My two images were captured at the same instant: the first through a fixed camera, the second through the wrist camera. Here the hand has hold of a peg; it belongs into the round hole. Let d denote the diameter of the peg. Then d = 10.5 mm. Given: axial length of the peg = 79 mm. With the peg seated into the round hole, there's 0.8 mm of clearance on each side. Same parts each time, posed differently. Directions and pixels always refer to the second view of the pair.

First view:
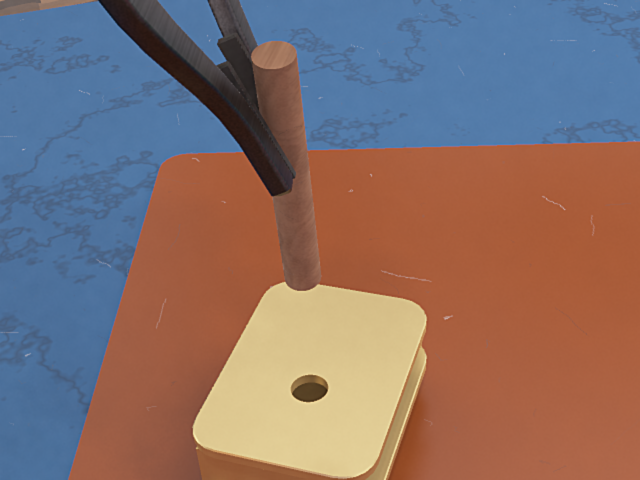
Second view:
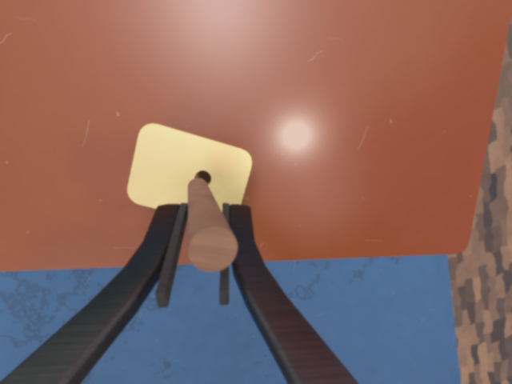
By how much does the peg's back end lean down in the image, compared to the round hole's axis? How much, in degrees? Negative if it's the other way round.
0.4
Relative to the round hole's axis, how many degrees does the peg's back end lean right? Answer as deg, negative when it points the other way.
9.6
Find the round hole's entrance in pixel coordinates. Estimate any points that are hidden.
(202, 178)
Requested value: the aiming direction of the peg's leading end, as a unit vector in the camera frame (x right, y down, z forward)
[-0.27, -0.19, 0.94]

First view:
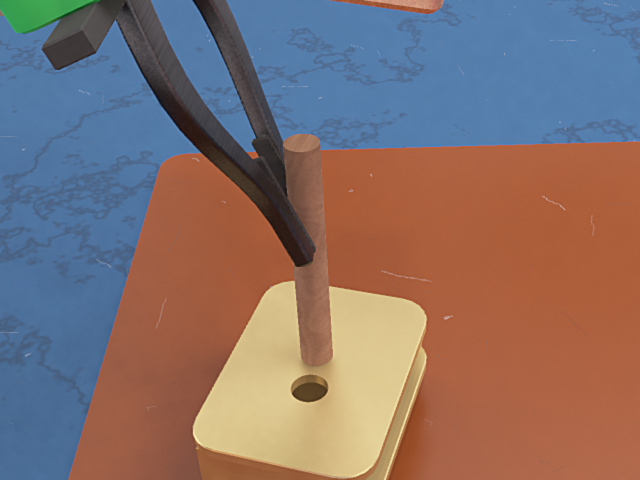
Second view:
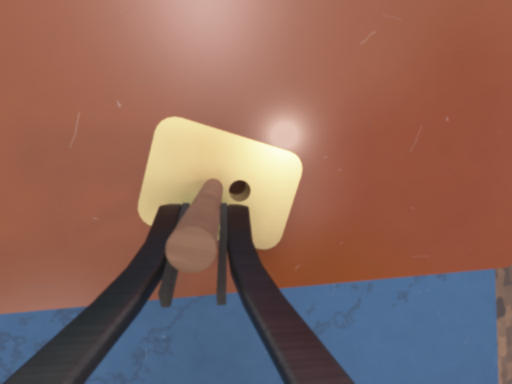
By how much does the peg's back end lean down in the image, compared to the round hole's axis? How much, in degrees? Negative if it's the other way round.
-0.3
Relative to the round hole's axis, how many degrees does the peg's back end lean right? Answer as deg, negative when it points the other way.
-3.6
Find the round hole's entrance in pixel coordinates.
(239, 190)
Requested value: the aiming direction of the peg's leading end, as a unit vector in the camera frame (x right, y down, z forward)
[-0.12, -0.18, 0.98]

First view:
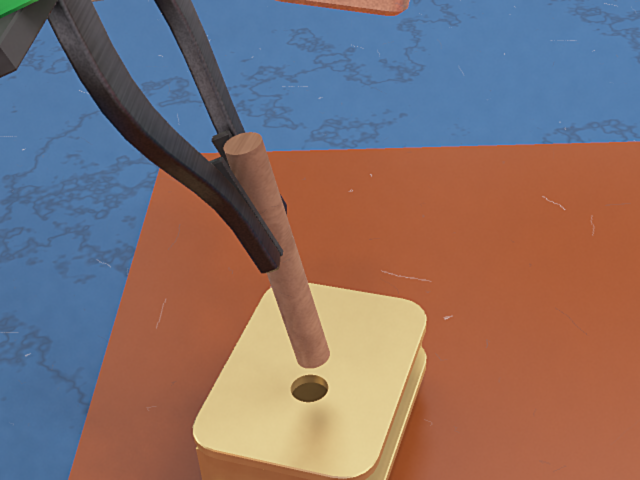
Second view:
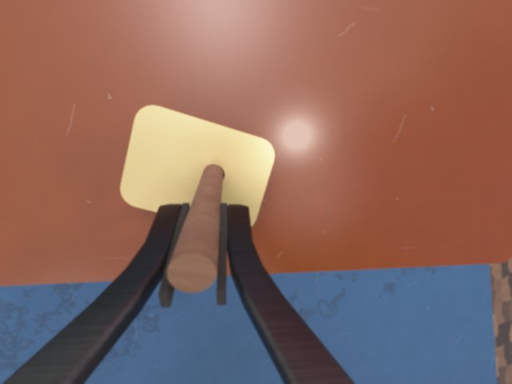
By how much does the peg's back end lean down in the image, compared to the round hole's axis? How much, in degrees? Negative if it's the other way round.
9.9
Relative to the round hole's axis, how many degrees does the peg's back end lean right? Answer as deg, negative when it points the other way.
-0.4
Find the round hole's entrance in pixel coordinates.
(214, 175)
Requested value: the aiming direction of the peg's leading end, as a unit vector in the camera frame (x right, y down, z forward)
[-0.11, -0.35, 0.93]

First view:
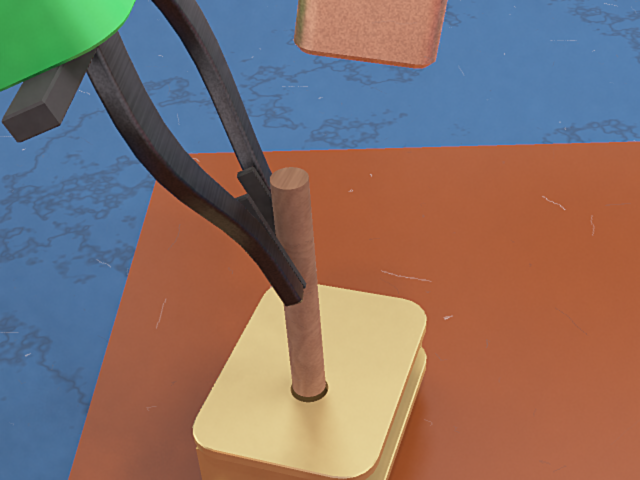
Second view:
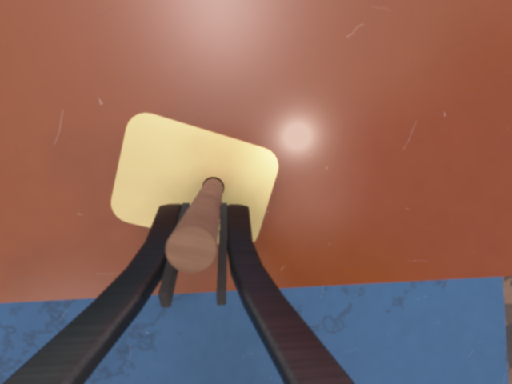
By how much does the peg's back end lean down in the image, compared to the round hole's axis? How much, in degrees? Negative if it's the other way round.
0.0
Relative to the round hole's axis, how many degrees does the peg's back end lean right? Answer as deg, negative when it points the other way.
0.0
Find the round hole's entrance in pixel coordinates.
(213, 187)
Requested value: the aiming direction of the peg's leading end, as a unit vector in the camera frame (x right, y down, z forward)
[-0.12, -0.18, 0.98]

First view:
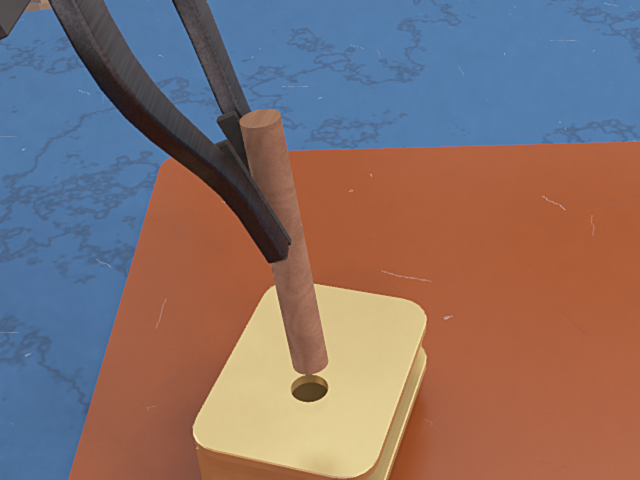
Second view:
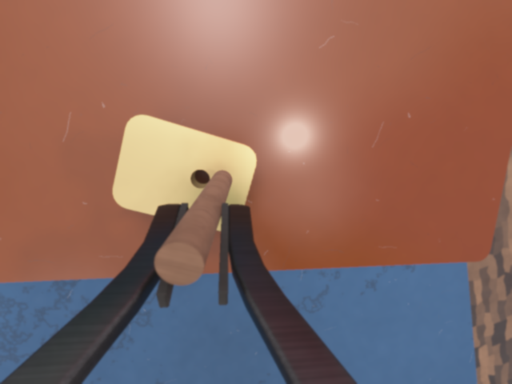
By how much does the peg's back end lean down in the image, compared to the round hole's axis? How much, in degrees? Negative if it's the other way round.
5.6
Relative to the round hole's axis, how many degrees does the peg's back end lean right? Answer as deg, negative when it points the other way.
-5.7
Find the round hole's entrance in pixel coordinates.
(200, 179)
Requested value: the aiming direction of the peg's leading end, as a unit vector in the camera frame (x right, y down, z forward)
[-0.02, -0.28, 0.96]

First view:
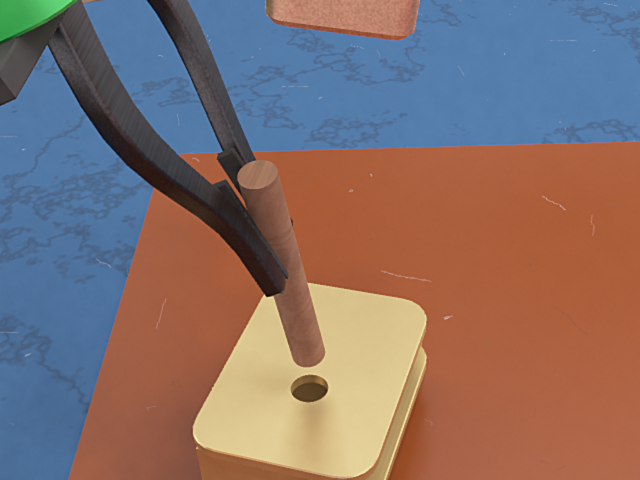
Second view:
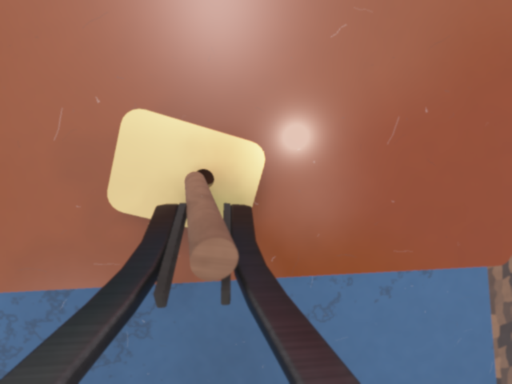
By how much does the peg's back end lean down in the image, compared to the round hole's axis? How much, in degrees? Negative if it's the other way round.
5.3
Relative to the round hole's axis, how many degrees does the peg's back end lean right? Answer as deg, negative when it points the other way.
10.1
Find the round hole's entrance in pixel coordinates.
(203, 179)
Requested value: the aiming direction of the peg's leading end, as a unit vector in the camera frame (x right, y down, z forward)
[-0.29, -0.26, 0.92]
